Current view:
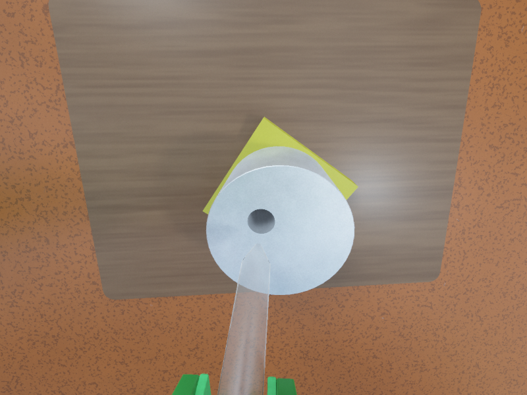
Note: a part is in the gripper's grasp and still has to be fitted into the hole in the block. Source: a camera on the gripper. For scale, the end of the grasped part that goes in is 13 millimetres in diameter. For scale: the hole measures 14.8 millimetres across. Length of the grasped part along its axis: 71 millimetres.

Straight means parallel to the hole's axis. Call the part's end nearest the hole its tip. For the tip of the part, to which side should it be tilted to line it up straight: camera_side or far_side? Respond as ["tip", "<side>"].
["tip", "far_side"]

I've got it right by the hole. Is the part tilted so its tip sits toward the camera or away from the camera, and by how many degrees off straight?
Tip toward the camera, 12.9°

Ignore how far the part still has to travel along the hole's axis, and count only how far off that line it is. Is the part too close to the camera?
No.

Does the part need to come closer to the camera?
Yes.

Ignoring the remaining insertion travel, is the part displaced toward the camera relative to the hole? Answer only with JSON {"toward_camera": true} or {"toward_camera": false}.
{"toward_camera": false}
